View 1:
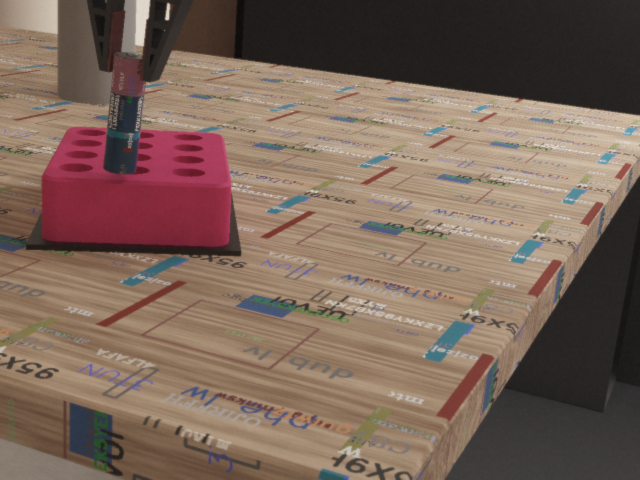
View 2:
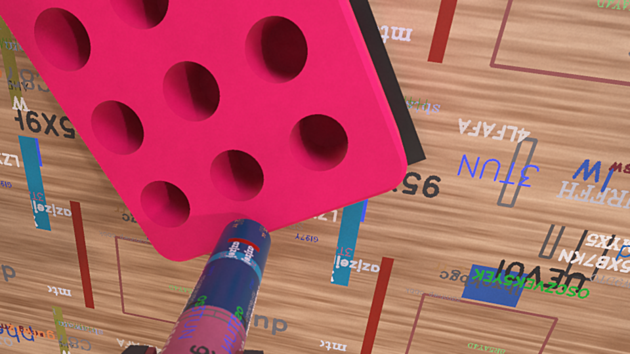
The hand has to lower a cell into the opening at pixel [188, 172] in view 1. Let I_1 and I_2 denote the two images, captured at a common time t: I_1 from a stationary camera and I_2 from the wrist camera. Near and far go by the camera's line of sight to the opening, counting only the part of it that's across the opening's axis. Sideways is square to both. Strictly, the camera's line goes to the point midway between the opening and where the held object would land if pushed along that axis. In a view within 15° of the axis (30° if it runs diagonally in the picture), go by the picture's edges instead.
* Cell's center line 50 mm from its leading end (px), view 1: [128, 82]
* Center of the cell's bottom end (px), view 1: [119, 169]
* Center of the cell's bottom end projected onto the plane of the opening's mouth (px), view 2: [250, 232]
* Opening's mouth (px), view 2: [318, 143]

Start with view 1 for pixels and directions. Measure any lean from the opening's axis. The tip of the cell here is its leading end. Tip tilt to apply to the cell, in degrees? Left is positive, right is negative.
-5°

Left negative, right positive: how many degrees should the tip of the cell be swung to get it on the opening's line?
5°

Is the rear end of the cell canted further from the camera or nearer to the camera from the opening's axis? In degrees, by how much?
Nearer, 3°

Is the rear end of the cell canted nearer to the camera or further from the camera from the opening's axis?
Nearer

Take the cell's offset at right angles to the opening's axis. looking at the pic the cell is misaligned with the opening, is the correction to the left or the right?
to the right

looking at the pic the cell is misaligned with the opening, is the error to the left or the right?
to the left
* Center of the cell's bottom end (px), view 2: [246, 239]
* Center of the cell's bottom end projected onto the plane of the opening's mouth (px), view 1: [119, 179]
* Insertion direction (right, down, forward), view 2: [0.13, -0.37, 0.92]
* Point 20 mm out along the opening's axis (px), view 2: [309, 163]
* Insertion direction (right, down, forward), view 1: [-0.08, 0.95, 0.30]
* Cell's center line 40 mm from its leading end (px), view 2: [215, 320]
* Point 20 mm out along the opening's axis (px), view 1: [189, 139]

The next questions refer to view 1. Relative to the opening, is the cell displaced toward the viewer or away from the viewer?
Toward the viewer

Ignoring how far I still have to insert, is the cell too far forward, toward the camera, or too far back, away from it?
It's too far forward.
